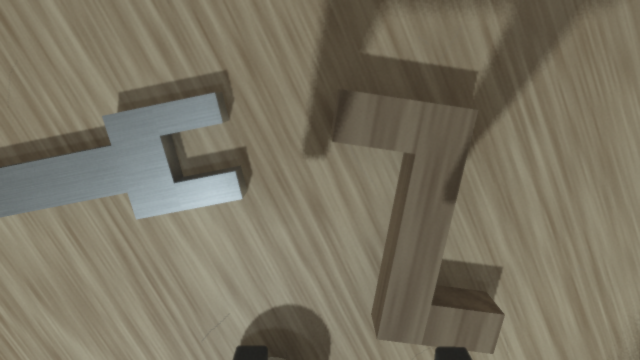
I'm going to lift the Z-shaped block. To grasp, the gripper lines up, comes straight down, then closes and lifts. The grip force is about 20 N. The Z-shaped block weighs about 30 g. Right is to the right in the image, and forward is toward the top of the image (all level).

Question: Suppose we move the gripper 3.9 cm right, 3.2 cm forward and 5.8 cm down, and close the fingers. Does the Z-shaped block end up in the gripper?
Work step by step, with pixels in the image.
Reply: Open fingertips: (382, 186) and (495, 187)
Their height above the table: 0.6 cm
Way in: clear.
The fingers overlap it by 1.2 cm from their tips.
Width at the pads: 1.9 cm
Once gripped, the pads press on it about 10° from head-on.
Weight: about 30 g
Center of mass: (417, 225), 1.5 cm horizontally from the middle of where it's gripped
The pads can hold that.
Answer: Yes.

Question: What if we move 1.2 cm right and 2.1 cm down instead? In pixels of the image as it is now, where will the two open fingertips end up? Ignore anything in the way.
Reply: (312, 311) and (450, 312)

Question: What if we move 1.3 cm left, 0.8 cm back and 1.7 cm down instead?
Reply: (233, 341) and (374, 342)
